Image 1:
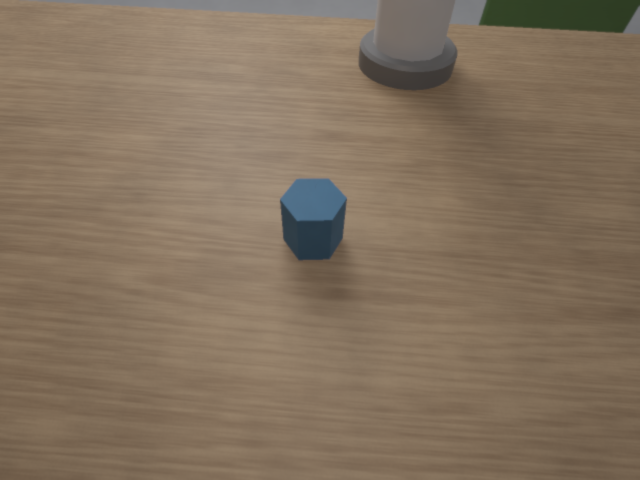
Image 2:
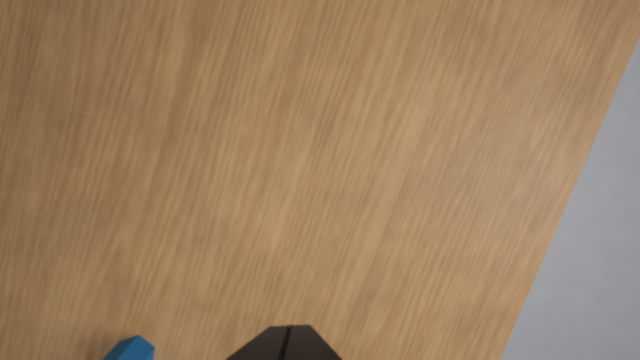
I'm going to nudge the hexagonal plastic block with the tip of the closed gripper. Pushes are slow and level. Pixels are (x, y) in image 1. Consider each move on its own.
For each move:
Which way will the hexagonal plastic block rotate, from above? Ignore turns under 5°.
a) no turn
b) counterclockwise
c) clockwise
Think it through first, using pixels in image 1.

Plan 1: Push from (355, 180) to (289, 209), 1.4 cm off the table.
Center of mass: (313, 219)
Looking along the push, its line passes 1.8 cm right of the center of mass.
Pushing on the right turns it counterclockwise.
Answer: b

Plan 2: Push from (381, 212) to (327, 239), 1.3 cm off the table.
Center of mass: (313, 219)
Looking along the push, its line passes 1.3 cm left of the center of mass.
Pushing on the left turns it clockwise.
Answer: c

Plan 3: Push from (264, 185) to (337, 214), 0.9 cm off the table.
Center of mass: (313, 219)
Looking along the push, its line passes 1.8 cm left of the center of mass.
Pushing on the left turns it clockwise.
Answer: c

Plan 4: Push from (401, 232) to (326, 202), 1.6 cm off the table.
Center of mass: (313, 219)
Looking along the push, its line passes 1.8 cm right of the center of mass.
Pushing on the right turns it counterclockwise.
Answer: b

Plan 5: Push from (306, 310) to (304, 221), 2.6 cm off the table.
Center of mass: (313, 219)
Looking along the push, its line passes 0.5 cm left of the center of mass.
Pushing on the left turns it clockwise.
Answer: c
